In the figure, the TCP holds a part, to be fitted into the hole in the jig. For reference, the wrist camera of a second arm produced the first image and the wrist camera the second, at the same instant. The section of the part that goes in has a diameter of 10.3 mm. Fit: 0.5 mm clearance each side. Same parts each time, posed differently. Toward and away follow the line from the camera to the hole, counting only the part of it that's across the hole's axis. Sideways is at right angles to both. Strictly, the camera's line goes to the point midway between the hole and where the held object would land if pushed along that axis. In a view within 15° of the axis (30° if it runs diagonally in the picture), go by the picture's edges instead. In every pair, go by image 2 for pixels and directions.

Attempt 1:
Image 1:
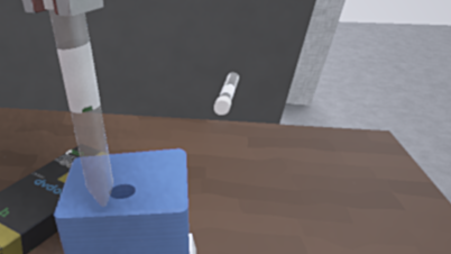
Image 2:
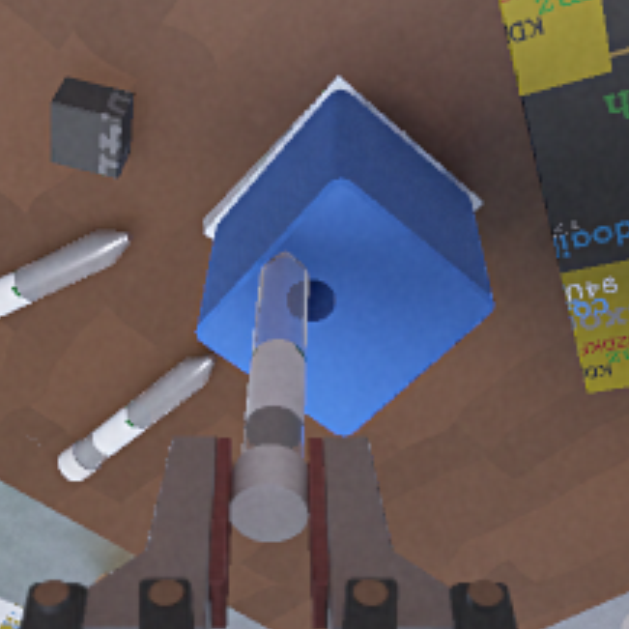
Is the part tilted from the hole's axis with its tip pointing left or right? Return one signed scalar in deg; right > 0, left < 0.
0

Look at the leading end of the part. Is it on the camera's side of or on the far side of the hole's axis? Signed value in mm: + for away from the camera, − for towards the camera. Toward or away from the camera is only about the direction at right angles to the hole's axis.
-12.2

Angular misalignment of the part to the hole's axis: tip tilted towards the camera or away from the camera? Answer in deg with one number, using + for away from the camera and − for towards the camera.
0

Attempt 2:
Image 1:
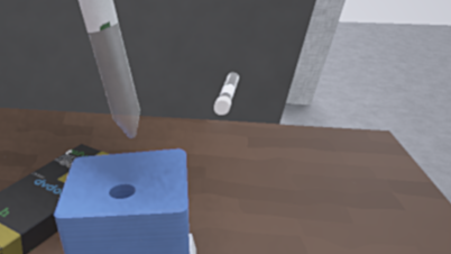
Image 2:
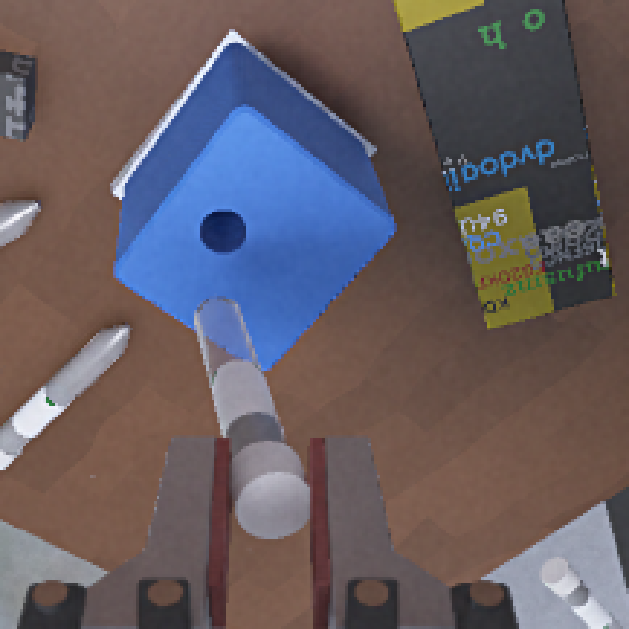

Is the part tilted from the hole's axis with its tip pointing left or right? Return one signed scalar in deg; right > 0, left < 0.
-6

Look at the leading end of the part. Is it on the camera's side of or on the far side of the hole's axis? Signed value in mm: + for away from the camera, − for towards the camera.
5.8

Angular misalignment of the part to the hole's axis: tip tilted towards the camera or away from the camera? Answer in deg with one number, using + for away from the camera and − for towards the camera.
6

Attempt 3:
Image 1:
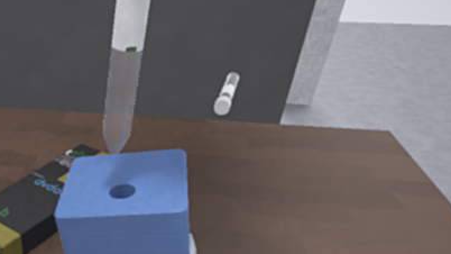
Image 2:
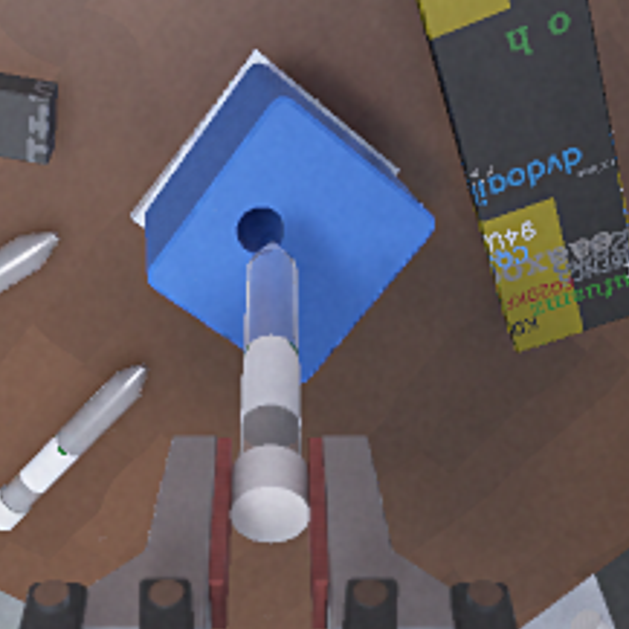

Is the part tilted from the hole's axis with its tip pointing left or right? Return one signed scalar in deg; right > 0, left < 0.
11

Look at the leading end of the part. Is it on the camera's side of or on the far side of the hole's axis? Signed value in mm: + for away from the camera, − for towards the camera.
-1.0

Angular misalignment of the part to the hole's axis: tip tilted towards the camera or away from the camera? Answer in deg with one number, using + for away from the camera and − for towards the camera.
-9

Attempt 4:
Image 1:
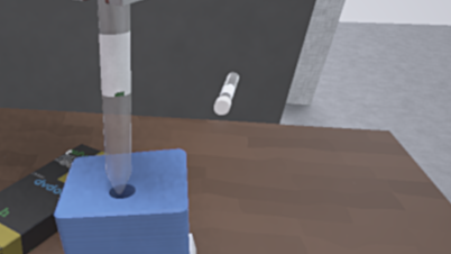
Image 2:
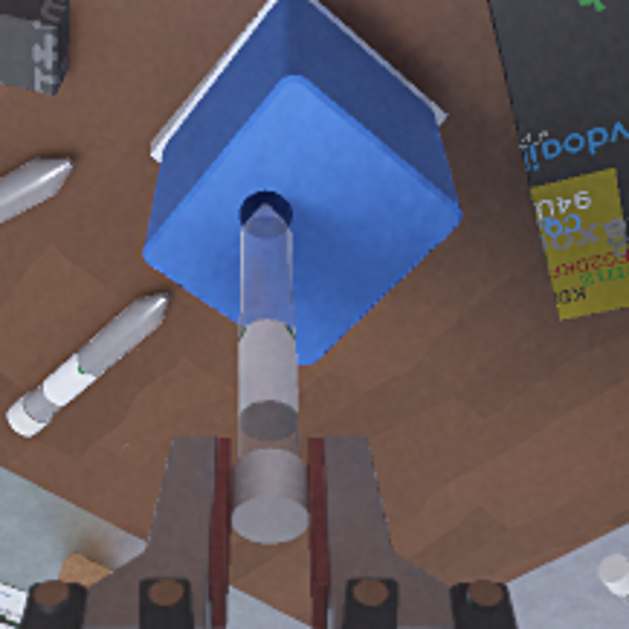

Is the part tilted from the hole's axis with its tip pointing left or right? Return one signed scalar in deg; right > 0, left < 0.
-1

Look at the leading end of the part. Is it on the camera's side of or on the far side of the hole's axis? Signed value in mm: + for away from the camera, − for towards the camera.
-1.5

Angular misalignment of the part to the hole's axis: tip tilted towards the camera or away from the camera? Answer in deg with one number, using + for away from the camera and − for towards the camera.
-7
